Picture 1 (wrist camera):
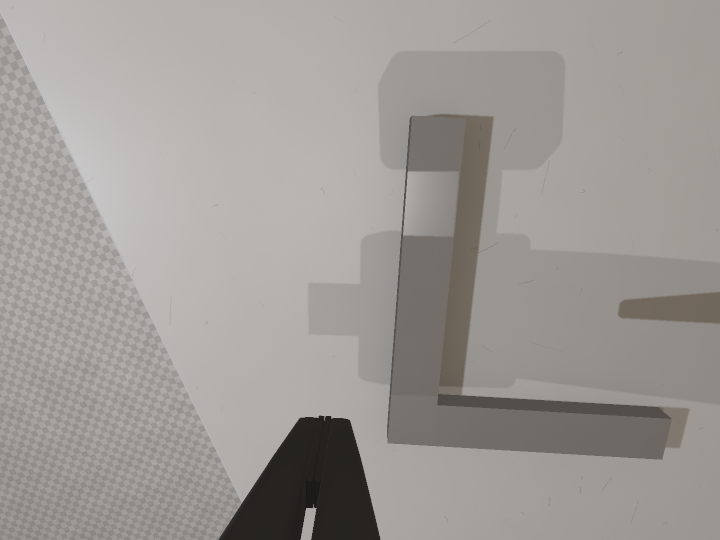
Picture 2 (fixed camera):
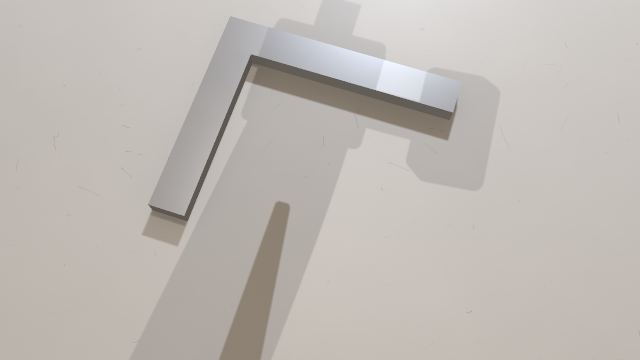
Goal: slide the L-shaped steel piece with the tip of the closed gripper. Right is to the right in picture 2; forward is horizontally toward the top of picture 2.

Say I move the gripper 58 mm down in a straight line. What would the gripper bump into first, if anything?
Nothing
